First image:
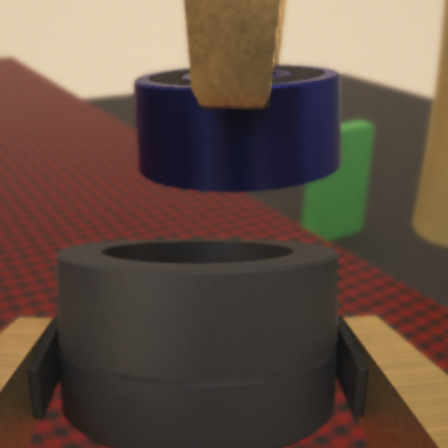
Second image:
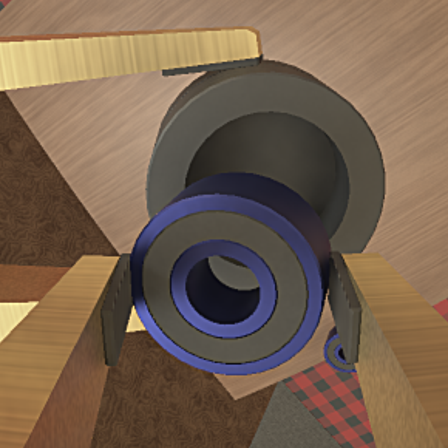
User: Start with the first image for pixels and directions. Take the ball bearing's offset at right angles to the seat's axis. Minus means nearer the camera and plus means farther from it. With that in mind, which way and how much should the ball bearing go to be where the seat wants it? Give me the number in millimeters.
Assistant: +5.8 mm
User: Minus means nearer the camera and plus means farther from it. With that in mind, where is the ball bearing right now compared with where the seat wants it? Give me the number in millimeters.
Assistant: -5.8 mm
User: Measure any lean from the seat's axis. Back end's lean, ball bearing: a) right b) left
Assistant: b
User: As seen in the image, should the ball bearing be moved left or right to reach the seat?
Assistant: Left
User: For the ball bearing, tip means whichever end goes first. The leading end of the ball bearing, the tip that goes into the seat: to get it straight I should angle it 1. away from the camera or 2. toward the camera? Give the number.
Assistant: 2
